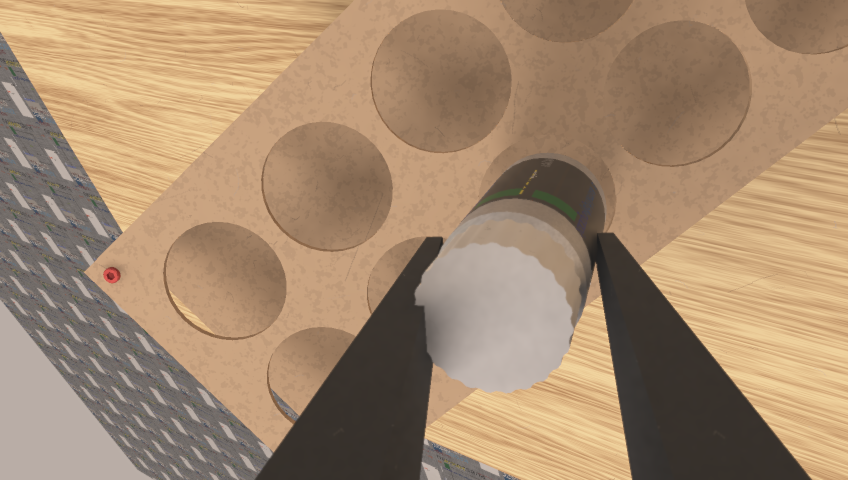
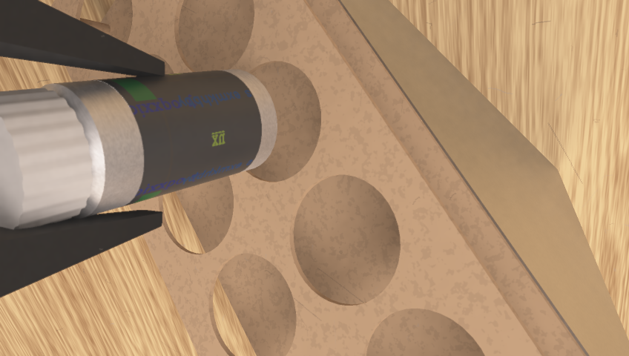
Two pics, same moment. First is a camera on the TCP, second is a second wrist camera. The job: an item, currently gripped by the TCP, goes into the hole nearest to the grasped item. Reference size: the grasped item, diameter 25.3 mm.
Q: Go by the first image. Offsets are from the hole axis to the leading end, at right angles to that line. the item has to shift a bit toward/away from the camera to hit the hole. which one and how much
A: away, 1.5 mm
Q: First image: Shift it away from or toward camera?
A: Away
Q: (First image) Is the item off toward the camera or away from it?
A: toward
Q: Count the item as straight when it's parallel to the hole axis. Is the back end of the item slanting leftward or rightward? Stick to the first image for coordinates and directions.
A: It slants leftward.
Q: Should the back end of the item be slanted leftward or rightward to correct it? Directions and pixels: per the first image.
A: It should be slanted rightward.
